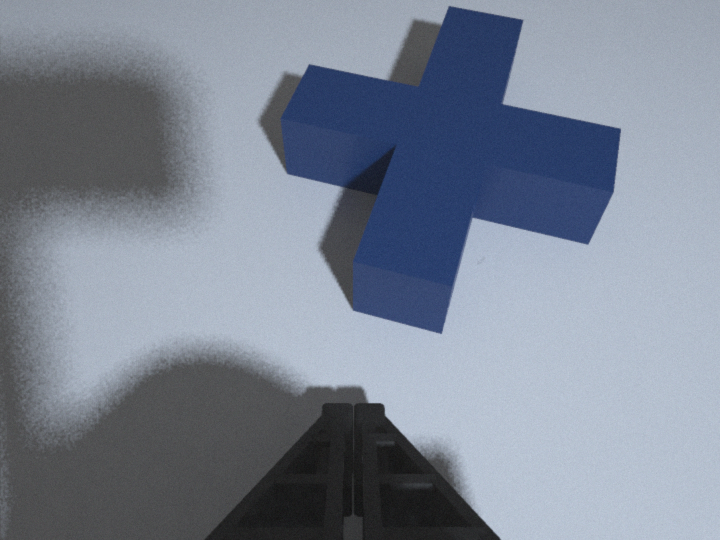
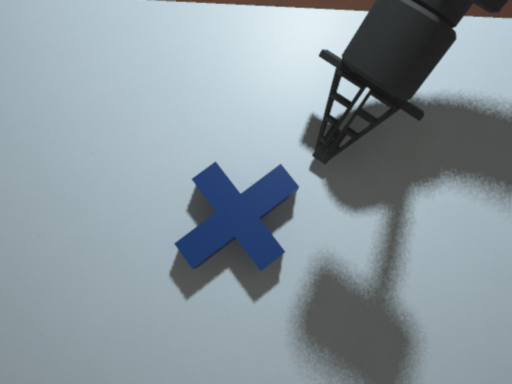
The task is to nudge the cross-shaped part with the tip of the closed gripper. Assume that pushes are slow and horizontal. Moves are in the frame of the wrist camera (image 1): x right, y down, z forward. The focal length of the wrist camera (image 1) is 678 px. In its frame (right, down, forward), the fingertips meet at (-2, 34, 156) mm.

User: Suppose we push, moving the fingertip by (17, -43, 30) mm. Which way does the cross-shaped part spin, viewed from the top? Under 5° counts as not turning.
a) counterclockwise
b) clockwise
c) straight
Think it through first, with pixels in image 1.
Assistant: The push goes from (353, 416) to (418, 234).
In image 1, it goes mostly up.
The center of mass is at (445, 152). Projected to the push's height, it's at (444, 160).
The push's line passes through the center of mass.
Pushing up, through the center of mass, slides it with almost no turn.
Answer: c
